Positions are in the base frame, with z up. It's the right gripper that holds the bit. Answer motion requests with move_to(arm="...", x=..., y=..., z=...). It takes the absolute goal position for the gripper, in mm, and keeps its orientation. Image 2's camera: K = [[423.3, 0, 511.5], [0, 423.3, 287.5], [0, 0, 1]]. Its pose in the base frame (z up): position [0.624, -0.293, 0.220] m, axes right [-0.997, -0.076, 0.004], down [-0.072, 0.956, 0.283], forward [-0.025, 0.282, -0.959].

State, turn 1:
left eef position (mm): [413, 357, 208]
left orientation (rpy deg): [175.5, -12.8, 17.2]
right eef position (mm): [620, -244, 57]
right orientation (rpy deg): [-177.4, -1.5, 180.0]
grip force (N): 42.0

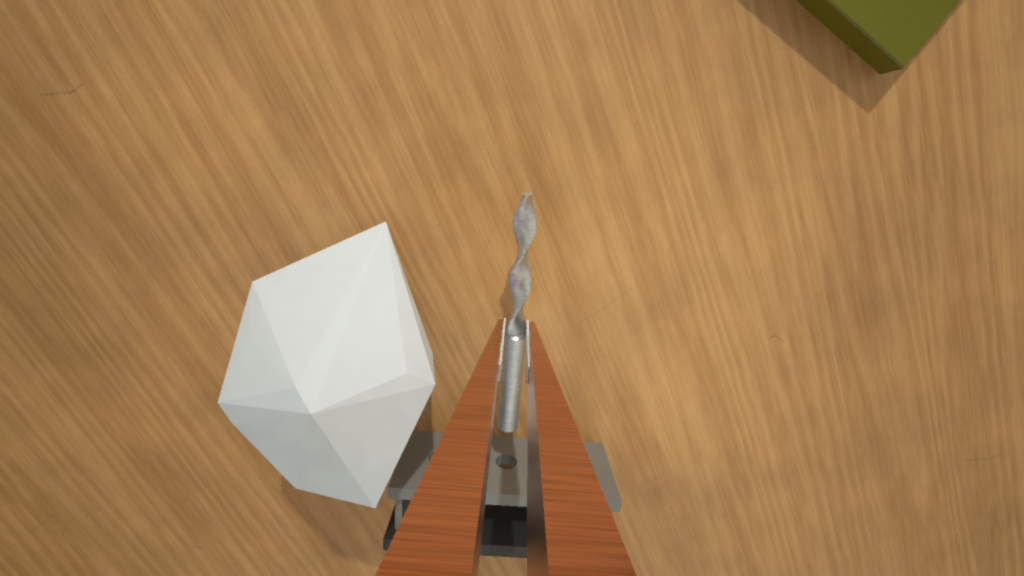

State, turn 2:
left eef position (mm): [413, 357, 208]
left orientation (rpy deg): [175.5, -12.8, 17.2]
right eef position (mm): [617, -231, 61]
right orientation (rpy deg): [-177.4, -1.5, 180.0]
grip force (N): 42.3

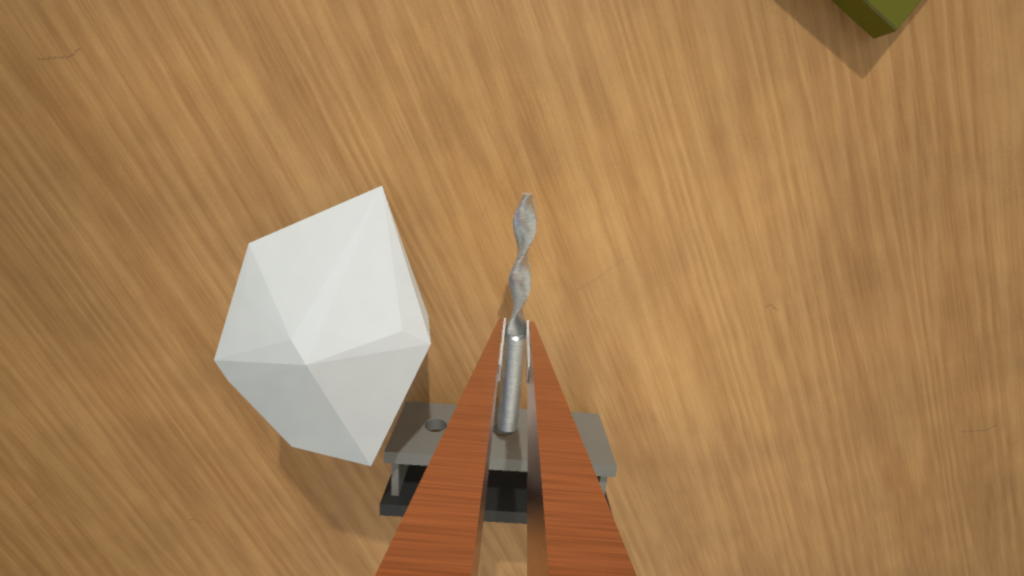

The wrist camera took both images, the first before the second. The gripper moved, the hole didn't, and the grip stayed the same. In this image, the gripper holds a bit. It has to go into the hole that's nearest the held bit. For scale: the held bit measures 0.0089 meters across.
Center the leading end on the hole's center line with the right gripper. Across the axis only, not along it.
move_to(arm="right", x=619, y=-231, z=53)

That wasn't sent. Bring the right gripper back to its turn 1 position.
move_to(arm="right", x=620, y=-244, z=57)

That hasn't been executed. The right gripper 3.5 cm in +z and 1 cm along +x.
move_to(arm="right", x=627, y=-231, z=96)
